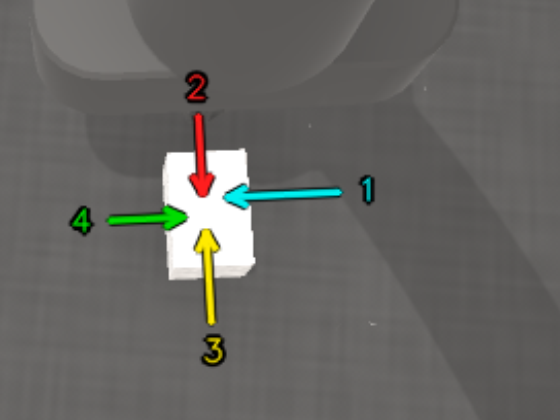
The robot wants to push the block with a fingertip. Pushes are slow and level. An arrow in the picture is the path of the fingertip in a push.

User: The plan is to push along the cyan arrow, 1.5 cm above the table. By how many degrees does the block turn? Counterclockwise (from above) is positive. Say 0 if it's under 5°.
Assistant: 12
